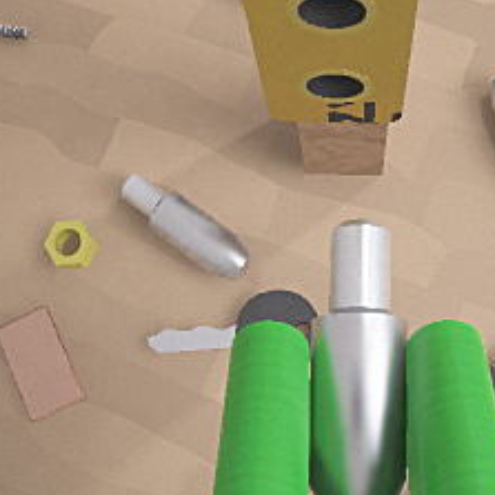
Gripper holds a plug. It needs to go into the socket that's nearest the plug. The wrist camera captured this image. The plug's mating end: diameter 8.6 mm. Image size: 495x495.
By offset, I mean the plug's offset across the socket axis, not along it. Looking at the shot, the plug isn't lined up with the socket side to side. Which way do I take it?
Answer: Left
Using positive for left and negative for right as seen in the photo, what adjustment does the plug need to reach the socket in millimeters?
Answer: +4.4 mm
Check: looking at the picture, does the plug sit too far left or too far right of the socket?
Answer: Too far right
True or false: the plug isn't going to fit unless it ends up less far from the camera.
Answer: False
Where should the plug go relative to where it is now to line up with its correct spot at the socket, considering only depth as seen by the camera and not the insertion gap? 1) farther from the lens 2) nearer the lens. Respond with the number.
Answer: 1
